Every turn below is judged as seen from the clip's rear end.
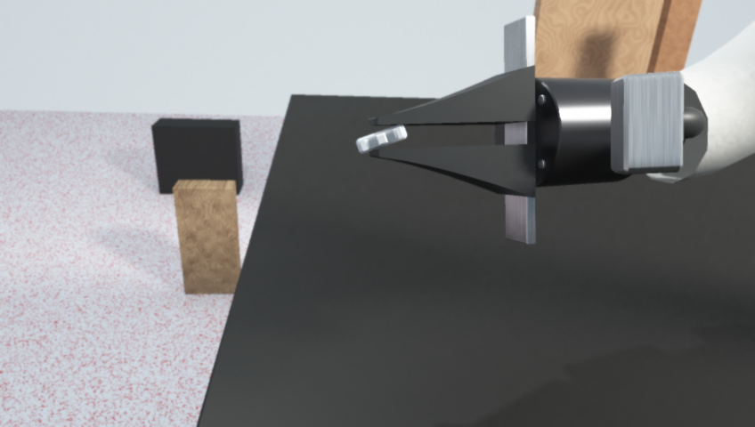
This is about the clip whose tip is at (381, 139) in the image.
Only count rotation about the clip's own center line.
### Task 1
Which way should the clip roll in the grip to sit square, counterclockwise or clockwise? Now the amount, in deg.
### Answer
counterclockwise, 17°
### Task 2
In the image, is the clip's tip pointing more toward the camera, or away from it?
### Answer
toward
